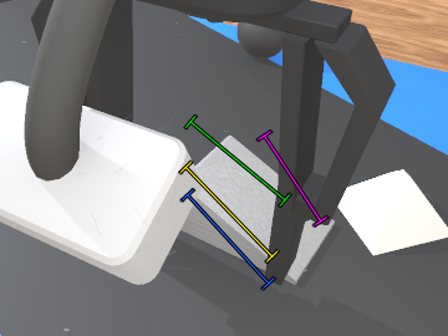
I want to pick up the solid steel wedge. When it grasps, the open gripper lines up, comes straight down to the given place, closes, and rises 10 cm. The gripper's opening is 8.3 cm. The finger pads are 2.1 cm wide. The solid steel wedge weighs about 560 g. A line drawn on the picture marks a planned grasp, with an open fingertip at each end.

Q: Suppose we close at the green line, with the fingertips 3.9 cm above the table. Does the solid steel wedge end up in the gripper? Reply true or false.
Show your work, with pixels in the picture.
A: Open fingertips: [190, 121] and [285, 200]
Way in: clear.
Between the pads: nothing. They close 0.5 cm short of it.
Answer: false
